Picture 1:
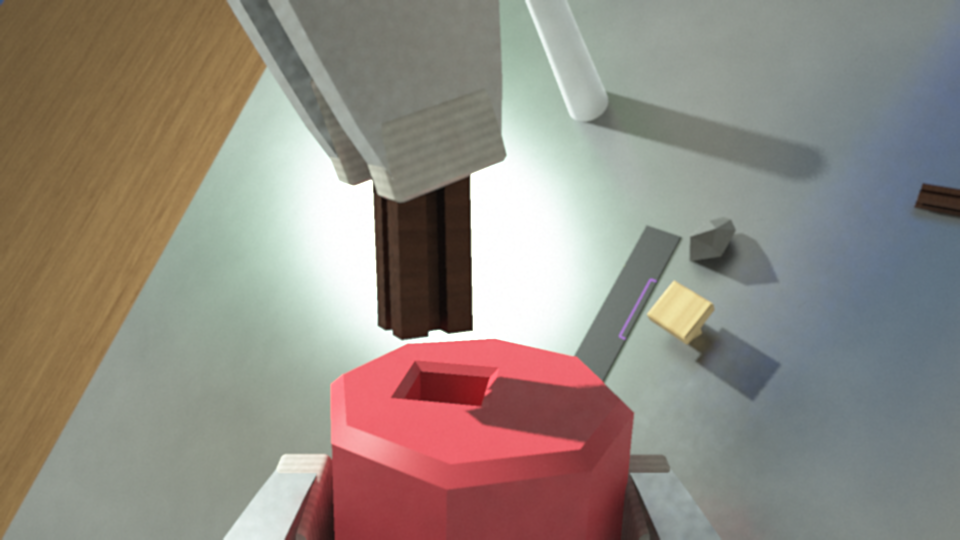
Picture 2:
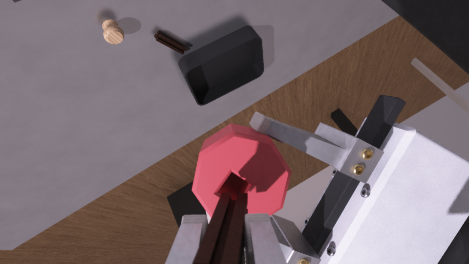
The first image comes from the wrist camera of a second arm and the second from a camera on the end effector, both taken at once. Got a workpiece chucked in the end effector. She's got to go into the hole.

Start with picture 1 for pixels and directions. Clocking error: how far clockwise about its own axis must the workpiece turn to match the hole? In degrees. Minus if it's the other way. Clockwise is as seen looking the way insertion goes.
35
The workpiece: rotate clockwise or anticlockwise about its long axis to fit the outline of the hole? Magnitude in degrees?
35° clockwise
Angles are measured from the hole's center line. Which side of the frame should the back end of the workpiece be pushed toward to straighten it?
Right
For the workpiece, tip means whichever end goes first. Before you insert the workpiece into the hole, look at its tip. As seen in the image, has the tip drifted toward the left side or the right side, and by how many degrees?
The right side, 2 degrees
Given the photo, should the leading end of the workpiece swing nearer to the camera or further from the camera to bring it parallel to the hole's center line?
Further
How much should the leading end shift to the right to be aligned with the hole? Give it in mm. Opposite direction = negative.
3.4
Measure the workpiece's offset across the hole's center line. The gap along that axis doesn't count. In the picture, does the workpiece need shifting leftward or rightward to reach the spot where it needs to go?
It needs shifting rightward.
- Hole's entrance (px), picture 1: (448, 381)
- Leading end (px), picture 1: (424, 328)
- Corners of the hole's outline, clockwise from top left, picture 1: (420, 363), (490, 369), (480, 402), (401, 395)
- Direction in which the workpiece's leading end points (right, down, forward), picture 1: [0.02, 0.99, 0.12]
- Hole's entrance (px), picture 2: (235, 189)
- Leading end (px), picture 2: (234, 205)
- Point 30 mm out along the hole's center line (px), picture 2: (239, 221)
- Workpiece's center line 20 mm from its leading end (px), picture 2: (229, 228)
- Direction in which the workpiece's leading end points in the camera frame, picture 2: [0.09, -0.11, 0.99]
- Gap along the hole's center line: 8.2 mm
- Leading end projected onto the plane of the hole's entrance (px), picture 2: (234, 197)
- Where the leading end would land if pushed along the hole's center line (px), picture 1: (423, 384)
